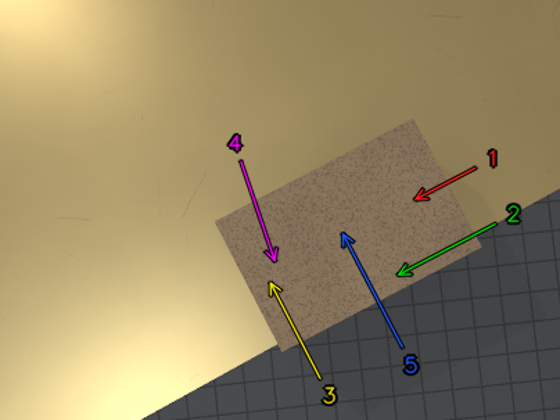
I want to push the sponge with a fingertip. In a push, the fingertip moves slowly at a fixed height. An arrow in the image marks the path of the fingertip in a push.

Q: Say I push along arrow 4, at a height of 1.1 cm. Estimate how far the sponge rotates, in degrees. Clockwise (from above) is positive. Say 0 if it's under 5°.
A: -28
